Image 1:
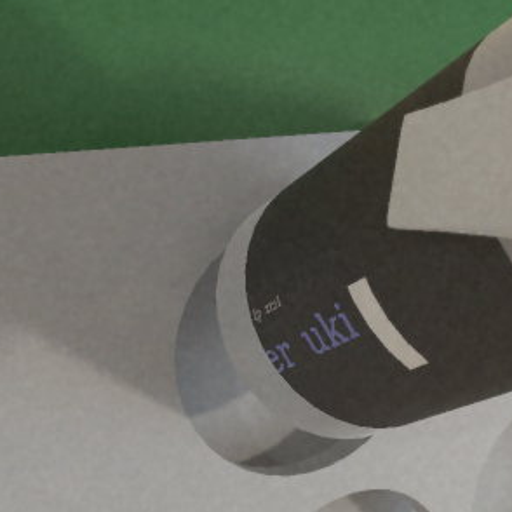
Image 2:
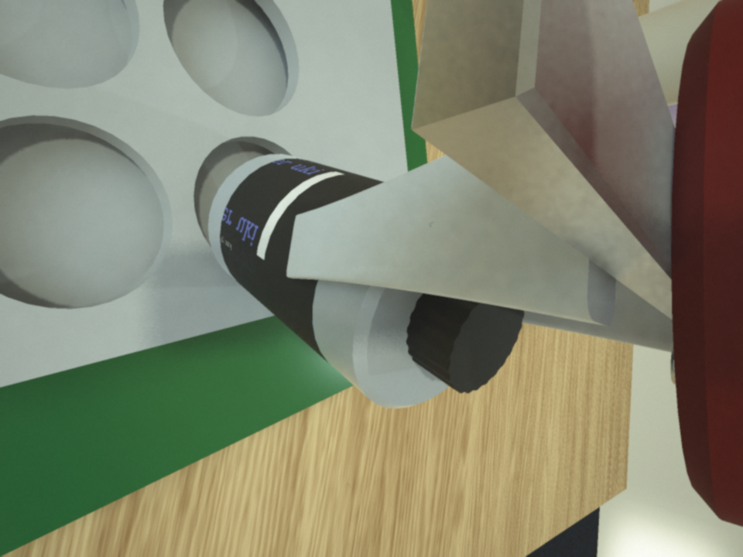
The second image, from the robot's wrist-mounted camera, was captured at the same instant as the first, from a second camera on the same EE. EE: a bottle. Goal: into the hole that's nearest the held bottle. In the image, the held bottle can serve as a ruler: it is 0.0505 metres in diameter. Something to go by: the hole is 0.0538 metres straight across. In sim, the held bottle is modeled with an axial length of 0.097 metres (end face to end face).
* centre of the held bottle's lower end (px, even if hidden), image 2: (275, 223)
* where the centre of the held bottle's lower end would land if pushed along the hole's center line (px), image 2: (261, 225)
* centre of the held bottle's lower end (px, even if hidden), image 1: (337, 311)
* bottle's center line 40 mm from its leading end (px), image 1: (468, 244)
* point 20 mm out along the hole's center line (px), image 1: (363, 354)
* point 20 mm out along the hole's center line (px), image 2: (293, 200)
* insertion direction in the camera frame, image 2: [-0.73, 0.00, 0.69]
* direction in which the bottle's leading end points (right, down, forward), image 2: [-0.64, -0.35, 0.69]

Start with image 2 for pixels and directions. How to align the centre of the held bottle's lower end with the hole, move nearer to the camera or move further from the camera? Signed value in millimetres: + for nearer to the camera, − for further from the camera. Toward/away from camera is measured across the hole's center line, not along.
-2.7

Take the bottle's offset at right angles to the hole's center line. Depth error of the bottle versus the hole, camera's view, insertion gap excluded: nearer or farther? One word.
nearer
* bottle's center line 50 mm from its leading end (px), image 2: (355, 267)

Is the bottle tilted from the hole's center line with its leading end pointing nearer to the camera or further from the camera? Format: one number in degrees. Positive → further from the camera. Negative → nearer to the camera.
10

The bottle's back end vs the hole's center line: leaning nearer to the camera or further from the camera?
nearer
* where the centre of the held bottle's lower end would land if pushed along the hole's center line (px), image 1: (313, 308)
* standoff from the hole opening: 9.5 mm
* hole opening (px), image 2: (263, 206)
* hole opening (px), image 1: (310, 343)
